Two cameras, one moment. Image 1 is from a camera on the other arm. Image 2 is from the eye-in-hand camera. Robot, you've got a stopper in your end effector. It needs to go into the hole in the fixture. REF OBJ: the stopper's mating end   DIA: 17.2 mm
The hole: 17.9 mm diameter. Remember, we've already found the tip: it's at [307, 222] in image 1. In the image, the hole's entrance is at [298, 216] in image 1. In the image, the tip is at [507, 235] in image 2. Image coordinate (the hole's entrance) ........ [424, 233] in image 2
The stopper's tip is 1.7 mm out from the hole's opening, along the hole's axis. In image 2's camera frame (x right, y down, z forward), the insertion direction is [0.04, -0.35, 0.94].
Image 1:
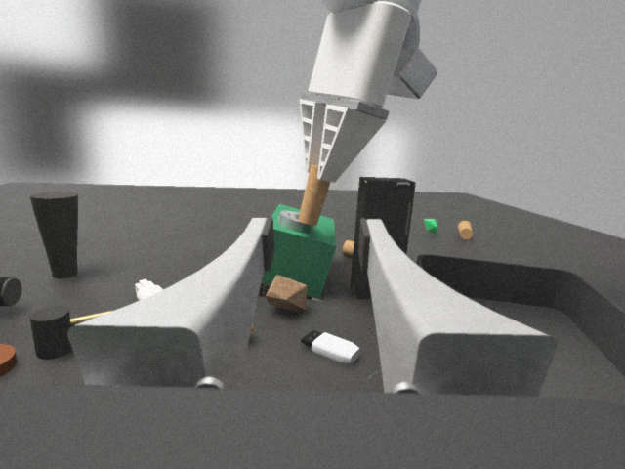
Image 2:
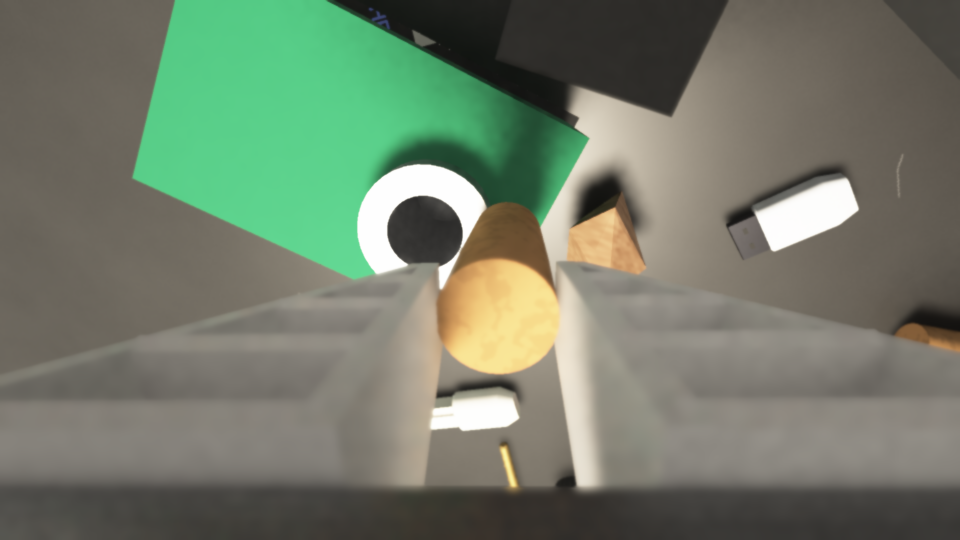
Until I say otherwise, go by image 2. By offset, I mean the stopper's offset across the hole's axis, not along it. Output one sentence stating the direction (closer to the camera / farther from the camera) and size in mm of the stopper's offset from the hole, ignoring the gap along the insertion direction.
The stopper is 4.7 mm closer to the camera.
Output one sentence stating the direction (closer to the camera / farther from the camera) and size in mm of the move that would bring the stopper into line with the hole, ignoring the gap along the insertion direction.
Move it 4.7 mm farther from the camera.
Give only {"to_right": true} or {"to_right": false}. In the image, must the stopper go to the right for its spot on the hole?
{"to_right": false}
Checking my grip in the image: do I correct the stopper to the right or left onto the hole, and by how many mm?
Left, 18.3 mm
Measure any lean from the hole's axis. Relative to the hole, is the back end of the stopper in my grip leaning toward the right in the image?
No
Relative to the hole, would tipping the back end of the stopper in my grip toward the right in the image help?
Yes
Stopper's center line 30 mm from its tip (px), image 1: [317, 185]
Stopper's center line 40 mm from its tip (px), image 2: [498, 307]
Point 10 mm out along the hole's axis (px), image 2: [418, 246]
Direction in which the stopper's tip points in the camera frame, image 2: [0.08, -0.34, 0.94]
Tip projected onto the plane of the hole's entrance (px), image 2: [507, 233]
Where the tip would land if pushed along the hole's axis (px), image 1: [307, 224]
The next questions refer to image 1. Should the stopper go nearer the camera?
No
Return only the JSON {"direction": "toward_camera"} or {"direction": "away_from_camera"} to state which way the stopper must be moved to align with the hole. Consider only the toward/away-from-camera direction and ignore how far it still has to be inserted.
{"direction": "away_from_camera"}
